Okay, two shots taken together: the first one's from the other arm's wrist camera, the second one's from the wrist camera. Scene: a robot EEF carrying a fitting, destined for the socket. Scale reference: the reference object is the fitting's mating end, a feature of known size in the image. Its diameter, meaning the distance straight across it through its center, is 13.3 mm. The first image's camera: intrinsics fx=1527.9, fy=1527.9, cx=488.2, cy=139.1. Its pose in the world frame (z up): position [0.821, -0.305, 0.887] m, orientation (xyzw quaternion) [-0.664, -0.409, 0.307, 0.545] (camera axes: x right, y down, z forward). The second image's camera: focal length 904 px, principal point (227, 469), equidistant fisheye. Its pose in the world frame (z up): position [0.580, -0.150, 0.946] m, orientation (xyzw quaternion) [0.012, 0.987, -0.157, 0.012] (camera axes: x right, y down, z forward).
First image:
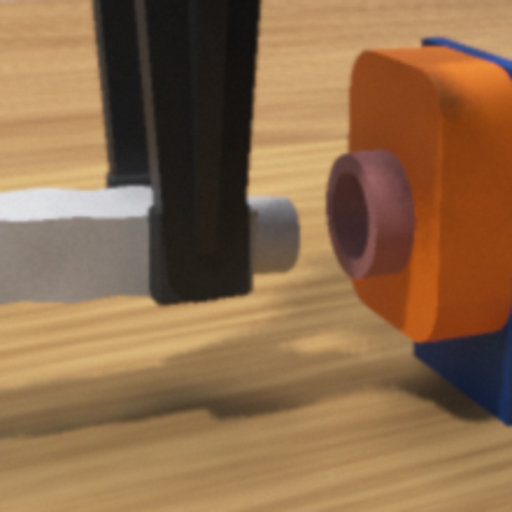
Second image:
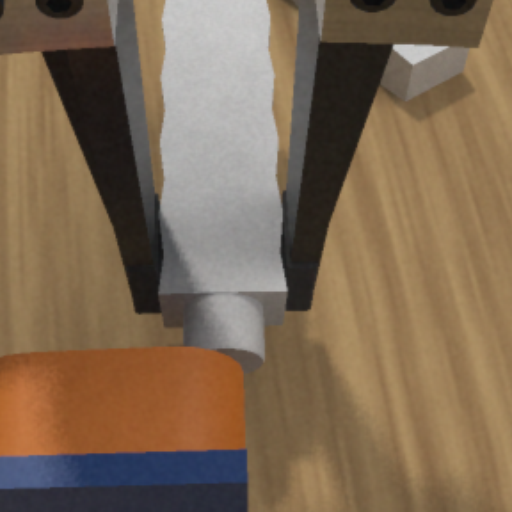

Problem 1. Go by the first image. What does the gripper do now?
Swing the fitting's back end 3° toward the bottom of the picture, pivoting on its tip. Move the fitting 2 mm toward the top of the picture and 15 mm nearer to the camera. Then slide it straight in.
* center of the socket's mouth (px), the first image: (350, 215)
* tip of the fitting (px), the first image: (286, 234)
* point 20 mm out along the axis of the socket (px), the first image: (234, 227)
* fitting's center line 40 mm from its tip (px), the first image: (51, 244)
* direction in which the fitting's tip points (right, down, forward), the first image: [0.87, -0.01, 0.49]
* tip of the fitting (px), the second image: (224, 363)
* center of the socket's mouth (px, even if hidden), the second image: (133, 382)
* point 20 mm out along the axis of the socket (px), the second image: (136, 270)
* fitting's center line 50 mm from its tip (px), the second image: (218, 114)
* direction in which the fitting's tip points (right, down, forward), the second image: [0.02, 0.97, -0.25]
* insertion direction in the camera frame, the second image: [0.02, 0.95, -0.31]
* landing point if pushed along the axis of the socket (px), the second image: (225, 395)
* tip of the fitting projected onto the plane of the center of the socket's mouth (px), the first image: (317, 231)
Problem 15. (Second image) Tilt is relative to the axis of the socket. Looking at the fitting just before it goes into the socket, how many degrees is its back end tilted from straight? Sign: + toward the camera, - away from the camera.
+4°
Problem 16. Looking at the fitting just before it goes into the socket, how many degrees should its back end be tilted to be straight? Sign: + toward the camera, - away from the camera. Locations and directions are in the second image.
-4°
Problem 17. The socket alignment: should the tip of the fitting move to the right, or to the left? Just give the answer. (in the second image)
left
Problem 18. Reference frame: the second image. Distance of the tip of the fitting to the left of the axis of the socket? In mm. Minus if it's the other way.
-14
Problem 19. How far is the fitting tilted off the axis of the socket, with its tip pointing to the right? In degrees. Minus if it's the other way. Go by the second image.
0
